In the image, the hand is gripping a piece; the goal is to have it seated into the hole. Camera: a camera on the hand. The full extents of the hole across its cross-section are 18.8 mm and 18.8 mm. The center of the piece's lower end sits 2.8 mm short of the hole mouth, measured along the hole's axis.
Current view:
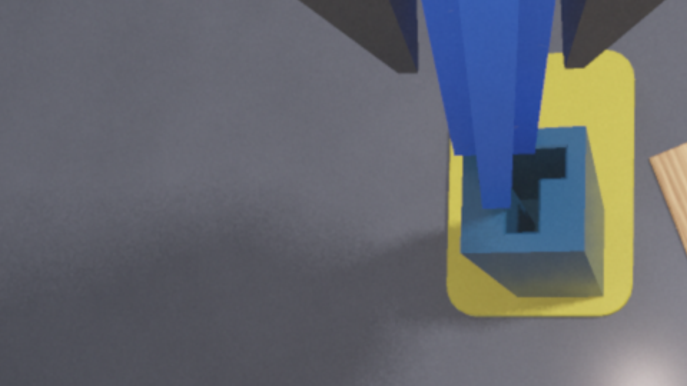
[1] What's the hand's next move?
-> Tilt the piece's back end 11° left, pivoting on its tip. Turn it 3° clockwise, as seen from its back end. Shift the piece 5.6 mm right and 4.3 mm down in the image. Then slide it straight in.
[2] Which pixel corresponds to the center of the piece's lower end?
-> x=495, y=168
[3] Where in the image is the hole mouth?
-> x=522, y=190
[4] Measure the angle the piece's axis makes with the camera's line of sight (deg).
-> 18°
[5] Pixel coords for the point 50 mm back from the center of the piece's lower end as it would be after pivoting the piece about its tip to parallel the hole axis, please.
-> x=424, y=61
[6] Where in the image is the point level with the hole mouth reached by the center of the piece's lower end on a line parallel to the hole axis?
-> x=497, y=172
